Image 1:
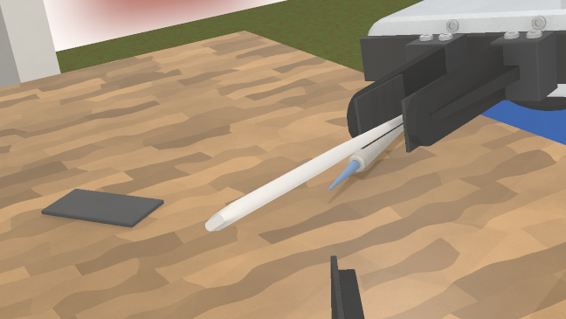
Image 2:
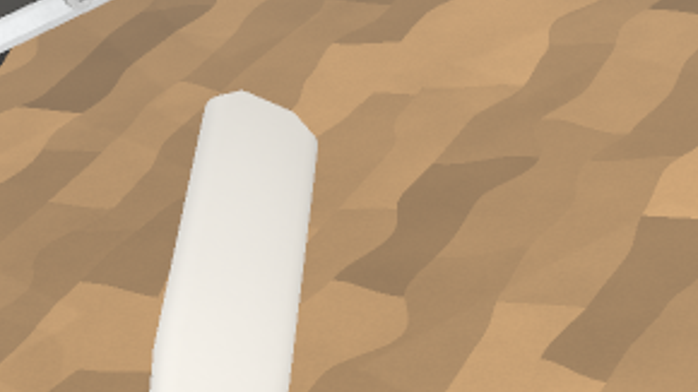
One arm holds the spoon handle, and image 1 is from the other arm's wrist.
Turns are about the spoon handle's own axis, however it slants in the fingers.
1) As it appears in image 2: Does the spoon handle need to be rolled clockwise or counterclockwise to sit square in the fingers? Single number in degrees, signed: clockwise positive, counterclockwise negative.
-30
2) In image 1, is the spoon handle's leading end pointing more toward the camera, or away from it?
Toward
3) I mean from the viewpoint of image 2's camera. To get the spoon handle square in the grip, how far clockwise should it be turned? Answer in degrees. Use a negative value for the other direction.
-30
